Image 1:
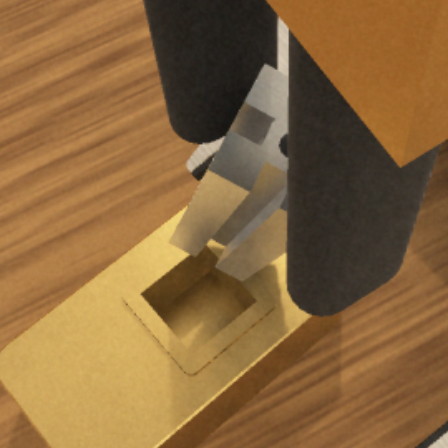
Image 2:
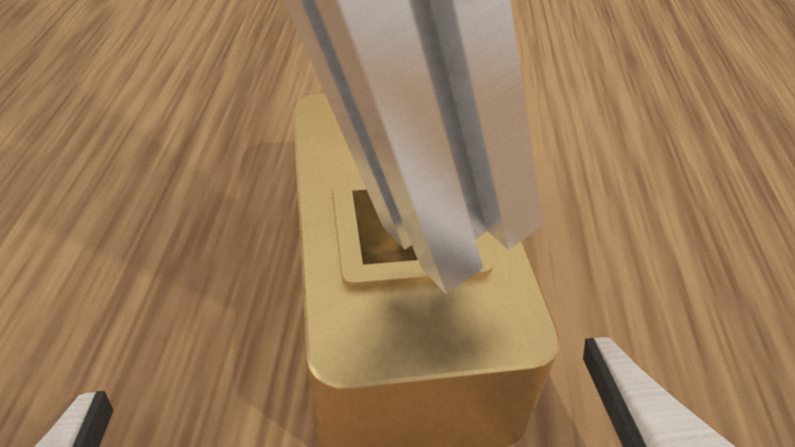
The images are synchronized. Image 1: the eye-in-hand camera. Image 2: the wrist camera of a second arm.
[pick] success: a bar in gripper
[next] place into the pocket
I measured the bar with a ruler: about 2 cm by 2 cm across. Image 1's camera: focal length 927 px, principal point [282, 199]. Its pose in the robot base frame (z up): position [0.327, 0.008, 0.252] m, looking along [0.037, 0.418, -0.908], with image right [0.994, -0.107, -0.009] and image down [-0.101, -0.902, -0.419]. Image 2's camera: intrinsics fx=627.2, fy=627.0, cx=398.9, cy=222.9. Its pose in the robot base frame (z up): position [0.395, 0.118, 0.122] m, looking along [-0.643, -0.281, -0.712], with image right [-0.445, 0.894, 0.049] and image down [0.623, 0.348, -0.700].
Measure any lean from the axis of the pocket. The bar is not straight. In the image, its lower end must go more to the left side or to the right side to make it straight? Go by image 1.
right
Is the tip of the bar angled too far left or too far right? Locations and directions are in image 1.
Too far left
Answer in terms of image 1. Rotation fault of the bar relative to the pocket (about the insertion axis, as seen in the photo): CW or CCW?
CCW
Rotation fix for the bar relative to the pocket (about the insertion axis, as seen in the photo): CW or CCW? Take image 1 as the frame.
CW
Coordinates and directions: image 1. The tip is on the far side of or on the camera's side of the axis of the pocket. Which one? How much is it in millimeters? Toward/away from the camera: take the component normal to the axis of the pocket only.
far side, 12 mm
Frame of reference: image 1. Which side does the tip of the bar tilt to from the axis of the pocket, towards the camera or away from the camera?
away
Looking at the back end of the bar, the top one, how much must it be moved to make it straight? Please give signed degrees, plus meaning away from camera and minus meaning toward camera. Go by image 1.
+16°
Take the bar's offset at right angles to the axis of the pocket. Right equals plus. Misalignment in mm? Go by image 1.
10 mm
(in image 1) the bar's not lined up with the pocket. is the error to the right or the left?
to the right
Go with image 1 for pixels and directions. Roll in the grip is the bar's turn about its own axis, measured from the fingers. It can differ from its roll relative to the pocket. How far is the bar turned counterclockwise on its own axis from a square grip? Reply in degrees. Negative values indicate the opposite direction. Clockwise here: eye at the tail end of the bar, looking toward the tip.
32
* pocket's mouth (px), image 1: [198, 297]
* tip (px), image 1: [224, 225]
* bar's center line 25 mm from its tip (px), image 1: [239, 207]
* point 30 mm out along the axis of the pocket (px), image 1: [186, 253]
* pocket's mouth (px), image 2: [408, 221]
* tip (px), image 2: [459, 225]
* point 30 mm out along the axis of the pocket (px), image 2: [419, 95]
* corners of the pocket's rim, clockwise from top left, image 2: [351, 190], [448, 184], [470, 256], [362, 264]
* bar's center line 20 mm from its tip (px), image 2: [434, 139]
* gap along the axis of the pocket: 13 mm
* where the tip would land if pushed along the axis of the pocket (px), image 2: [451, 273]
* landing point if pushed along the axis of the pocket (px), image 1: [227, 245]
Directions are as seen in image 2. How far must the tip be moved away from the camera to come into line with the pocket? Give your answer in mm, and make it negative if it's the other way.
12
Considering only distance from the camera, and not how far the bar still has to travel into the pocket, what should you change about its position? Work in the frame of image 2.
Move it farther from the camera
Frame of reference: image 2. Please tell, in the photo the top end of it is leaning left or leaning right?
left
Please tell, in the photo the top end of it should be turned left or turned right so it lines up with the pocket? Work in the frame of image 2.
right
